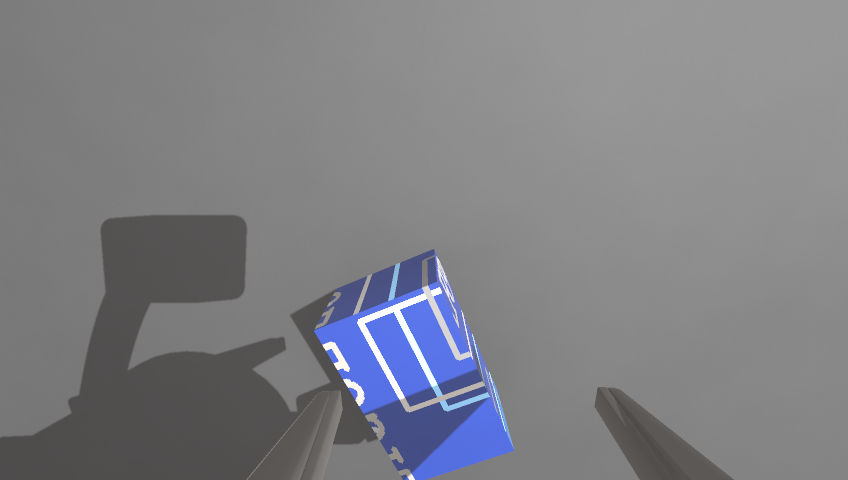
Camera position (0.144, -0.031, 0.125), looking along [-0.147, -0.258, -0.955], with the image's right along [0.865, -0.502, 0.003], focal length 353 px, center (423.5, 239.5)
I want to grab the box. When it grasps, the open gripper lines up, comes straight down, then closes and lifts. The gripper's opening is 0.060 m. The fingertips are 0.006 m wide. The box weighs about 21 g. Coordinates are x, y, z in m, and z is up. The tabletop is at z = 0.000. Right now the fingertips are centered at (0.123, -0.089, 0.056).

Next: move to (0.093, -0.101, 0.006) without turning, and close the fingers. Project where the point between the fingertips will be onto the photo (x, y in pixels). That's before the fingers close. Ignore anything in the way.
(401, 358)

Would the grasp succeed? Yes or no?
No
